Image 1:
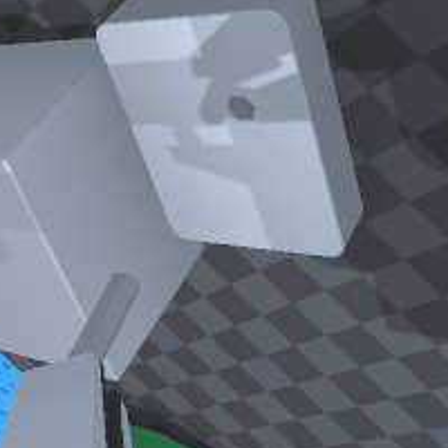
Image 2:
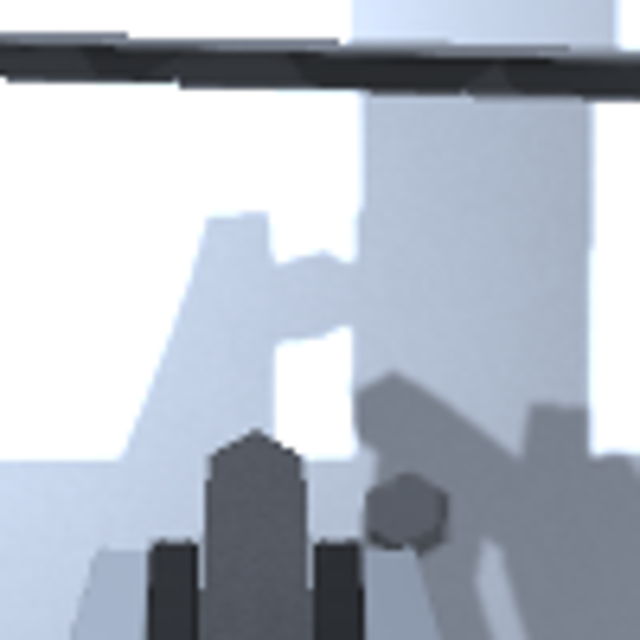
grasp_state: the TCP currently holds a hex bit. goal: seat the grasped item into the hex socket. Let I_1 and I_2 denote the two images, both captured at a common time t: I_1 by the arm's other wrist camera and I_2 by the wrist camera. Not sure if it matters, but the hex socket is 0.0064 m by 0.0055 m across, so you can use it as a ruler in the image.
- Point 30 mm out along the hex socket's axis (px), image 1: (174, 200)
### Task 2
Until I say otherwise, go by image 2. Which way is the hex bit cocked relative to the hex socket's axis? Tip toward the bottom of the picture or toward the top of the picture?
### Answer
Up
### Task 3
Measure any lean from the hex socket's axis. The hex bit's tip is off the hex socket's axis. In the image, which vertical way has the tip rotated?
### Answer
Up
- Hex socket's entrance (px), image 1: (240, 109)
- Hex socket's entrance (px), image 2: (407, 518)
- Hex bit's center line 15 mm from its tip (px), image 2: (256, 564)
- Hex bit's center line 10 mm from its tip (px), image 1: (106, 320)
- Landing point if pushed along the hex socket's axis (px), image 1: (218, 151)
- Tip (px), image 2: (256, 480)
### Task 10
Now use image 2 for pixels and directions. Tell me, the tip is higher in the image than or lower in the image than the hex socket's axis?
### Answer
Higher
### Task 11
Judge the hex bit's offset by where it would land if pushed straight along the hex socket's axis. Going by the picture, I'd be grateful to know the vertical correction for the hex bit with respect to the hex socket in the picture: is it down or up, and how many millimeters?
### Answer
Down, 8.8 mm
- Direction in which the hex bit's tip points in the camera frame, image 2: [0.00, -0.08, 1.00]
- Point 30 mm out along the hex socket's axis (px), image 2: (436, 596)
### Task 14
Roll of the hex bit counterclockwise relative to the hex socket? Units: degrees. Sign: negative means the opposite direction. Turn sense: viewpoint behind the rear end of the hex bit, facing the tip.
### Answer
+2
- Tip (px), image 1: (126, 281)
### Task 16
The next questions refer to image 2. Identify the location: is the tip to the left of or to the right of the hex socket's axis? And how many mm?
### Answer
Left, 10.9 mm
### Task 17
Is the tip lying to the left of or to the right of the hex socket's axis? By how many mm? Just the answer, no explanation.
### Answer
Left, 10.9 mm
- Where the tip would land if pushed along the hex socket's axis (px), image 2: (251, 395)
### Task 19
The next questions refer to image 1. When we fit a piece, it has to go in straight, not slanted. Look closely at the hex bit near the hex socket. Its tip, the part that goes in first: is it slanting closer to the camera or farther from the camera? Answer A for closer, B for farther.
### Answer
B
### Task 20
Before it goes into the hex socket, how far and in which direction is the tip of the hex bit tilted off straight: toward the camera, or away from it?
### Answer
6° away from the camera
